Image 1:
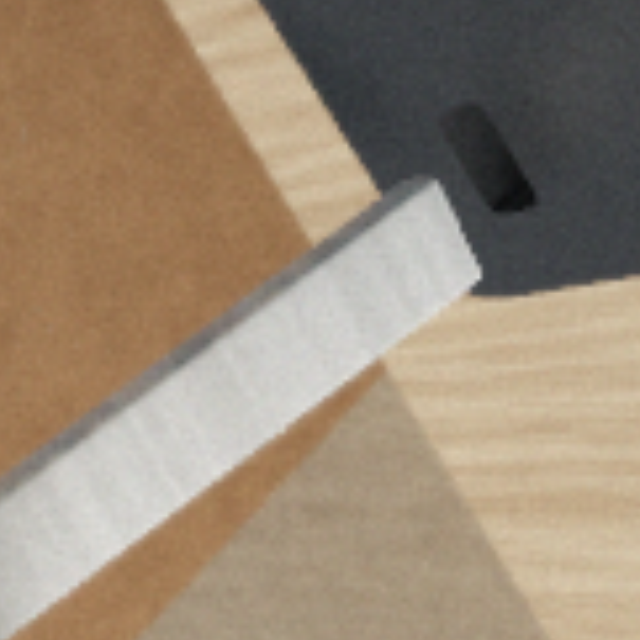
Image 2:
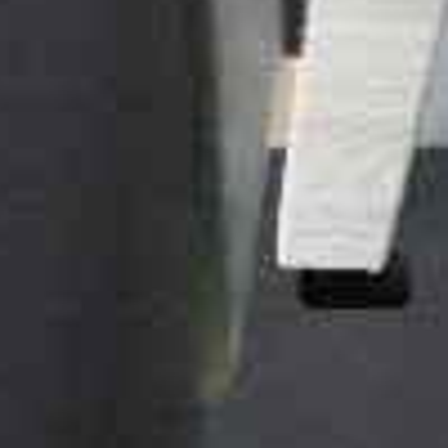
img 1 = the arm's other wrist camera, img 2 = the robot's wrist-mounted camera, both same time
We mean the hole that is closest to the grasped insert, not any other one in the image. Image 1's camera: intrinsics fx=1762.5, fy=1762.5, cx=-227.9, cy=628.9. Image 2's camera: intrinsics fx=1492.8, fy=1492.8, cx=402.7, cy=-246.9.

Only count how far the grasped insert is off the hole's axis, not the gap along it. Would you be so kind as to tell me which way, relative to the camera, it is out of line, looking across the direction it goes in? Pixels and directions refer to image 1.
Away from the camera
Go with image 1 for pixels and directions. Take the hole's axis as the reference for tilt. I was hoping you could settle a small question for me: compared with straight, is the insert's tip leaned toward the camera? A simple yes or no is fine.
Yes
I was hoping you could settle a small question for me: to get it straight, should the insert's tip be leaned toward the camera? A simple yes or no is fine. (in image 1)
No
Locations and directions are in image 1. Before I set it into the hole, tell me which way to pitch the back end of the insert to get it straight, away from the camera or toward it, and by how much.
Toward the camera by 4°
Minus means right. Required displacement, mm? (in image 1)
1.4 mm
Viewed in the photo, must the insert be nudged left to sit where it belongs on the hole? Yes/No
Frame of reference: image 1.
Yes
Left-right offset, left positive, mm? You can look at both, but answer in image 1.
-1.4 mm
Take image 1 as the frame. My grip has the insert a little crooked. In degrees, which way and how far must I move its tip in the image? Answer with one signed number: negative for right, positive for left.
9°
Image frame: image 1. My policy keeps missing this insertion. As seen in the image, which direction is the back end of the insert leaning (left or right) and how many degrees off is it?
Left, 9 degrees
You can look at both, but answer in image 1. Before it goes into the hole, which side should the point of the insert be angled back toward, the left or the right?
It should be angled back toward the left.
